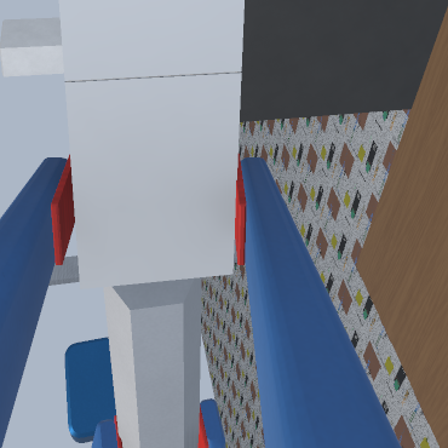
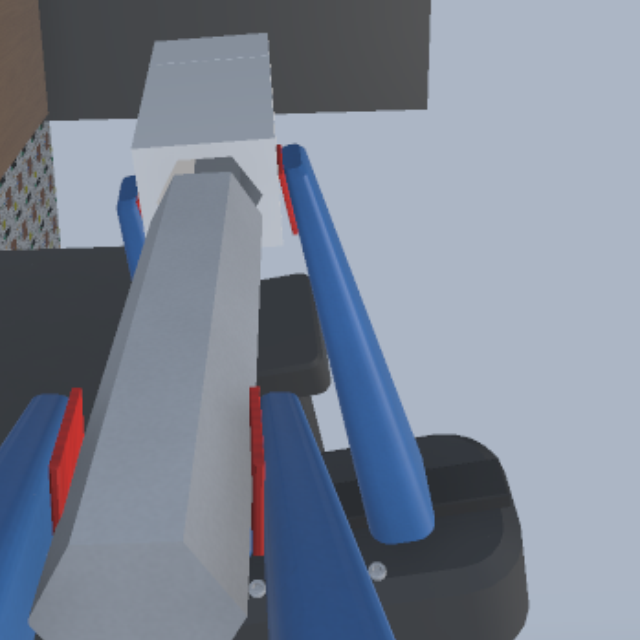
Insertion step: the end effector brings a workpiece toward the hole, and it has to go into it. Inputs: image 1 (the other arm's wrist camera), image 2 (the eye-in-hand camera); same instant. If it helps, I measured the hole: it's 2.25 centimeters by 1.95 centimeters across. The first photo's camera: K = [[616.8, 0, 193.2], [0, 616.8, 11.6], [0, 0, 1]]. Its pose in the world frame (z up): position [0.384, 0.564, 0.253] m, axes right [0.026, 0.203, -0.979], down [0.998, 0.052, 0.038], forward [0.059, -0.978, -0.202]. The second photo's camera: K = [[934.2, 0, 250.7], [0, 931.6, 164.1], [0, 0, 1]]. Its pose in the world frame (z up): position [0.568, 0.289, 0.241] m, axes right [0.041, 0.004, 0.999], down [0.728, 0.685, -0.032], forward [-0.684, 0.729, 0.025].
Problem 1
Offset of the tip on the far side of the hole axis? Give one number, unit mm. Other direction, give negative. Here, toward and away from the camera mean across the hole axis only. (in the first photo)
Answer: +2.2
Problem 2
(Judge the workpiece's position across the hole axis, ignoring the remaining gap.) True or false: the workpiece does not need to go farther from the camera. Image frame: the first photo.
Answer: True
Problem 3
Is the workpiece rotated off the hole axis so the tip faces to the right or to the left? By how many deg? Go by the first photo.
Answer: Left, 1°
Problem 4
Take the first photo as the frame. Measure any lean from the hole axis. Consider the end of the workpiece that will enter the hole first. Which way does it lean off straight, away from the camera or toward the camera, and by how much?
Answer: Toward the camera, 8°
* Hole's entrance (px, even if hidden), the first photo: (152, 234)
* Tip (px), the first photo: (152, 267)
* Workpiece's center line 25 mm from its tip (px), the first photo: (155, 336)
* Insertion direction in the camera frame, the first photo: [0.01, -0.93, -0.36]
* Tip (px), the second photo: (206, 218)
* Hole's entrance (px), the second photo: (209, 198)
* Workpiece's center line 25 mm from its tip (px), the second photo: (196, 276)
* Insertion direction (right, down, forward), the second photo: [-0.01, -0.48, 0.88]
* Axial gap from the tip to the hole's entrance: 11.1 mm
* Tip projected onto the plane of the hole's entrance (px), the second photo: (208, 189)
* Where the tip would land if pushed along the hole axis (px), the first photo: (151, 227)
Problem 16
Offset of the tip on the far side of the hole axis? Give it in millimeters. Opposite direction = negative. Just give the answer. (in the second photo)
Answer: -2.2
